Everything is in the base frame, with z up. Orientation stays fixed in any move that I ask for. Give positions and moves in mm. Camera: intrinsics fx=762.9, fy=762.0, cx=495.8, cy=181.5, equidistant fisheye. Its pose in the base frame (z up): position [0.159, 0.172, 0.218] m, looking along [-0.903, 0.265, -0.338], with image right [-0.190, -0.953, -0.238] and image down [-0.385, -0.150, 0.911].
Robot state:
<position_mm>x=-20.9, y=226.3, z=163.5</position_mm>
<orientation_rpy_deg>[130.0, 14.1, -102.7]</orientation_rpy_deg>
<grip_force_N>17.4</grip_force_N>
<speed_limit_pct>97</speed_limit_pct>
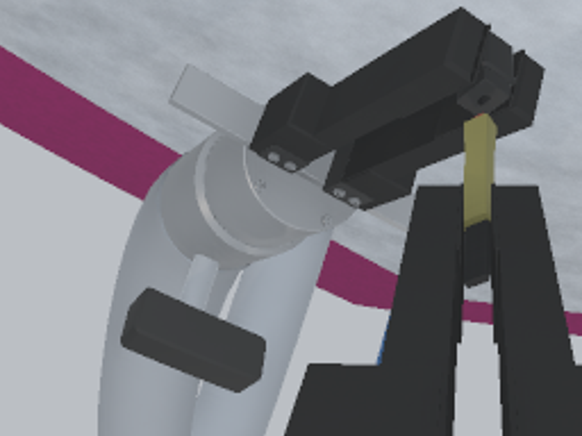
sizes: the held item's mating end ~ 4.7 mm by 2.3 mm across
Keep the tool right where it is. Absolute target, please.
x=-20.9, y=226.3, z=163.5
